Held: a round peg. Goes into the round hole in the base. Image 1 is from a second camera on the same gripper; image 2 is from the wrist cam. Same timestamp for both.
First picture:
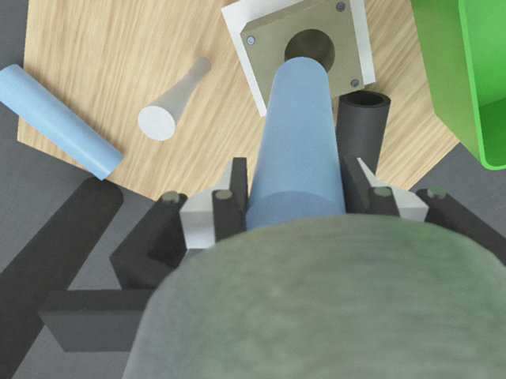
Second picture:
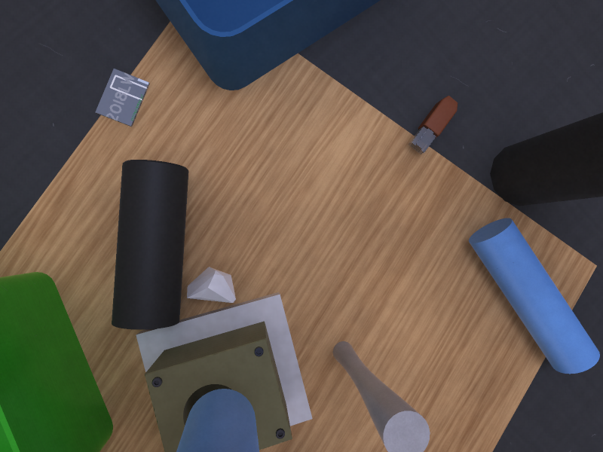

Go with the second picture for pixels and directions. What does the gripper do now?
Tilt the round peg's tail end 4.8 degrees further from the camera, pivoting on its leading end. Move the round peg 4.8 mm to the left and 9.4 mm further from the camera. Then slide it straight in.

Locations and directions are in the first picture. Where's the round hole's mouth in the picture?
(309, 56)

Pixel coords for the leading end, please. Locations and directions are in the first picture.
(300, 85)

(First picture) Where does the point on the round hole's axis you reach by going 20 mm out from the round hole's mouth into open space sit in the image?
(311, 65)

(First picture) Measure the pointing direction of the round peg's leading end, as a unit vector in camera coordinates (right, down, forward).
[0.12, -0.64, 0.76]

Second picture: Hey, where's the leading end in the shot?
(221, 424)

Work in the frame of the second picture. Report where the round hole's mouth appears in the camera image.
(213, 414)

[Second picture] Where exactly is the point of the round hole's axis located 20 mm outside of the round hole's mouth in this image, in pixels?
(208, 433)

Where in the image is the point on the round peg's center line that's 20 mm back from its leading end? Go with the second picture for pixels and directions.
(219, 444)

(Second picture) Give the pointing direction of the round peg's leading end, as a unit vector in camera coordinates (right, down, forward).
[-0.17, 0.11, 0.98]

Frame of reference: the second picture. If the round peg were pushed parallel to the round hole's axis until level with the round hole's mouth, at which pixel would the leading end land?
(226, 397)

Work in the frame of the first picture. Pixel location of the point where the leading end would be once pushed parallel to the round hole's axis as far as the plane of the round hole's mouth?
(298, 70)

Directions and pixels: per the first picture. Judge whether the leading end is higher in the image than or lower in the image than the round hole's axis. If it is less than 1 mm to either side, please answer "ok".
lower

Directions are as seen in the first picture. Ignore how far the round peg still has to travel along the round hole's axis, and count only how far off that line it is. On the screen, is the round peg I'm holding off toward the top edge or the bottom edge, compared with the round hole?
bottom

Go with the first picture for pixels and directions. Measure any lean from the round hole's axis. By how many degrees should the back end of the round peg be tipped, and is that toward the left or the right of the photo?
2.4°, toward the right.
